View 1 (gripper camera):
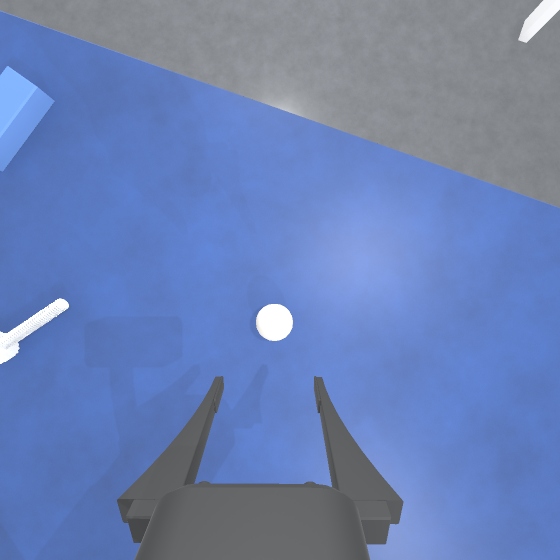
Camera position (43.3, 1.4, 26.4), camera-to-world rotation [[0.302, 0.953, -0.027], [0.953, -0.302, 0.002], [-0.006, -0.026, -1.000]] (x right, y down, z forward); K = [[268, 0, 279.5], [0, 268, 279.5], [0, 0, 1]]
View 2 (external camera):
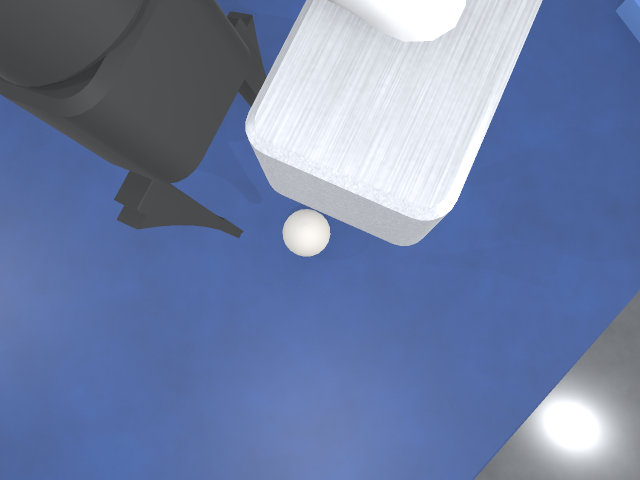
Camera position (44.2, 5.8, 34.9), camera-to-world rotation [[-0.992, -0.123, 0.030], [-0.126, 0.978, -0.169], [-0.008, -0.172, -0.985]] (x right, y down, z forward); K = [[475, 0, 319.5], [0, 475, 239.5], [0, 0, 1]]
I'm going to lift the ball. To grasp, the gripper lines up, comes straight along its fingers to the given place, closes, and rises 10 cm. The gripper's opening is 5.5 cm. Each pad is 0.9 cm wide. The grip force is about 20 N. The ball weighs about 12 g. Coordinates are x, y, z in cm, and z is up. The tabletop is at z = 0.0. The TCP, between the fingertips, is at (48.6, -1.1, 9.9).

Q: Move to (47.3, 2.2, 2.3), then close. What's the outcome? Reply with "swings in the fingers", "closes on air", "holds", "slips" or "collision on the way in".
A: collision on the way in

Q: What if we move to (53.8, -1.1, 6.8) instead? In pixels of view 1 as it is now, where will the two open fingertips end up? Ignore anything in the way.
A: (254, 435) and (330, 436)

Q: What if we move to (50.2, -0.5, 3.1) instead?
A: (252, 369) and (316, 369)

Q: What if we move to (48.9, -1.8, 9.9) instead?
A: (215, 389) and (305, 390)

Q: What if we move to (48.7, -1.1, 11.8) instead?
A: (216, 395) and (318, 395)

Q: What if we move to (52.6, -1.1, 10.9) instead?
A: (240, 456) and (337, 456)

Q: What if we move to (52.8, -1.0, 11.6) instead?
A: (241, 465) and (343, 466)

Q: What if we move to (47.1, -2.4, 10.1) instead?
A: (194, 364) and (285, 364)

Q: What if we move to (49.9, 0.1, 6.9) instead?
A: (254, 379) and (331, 379)
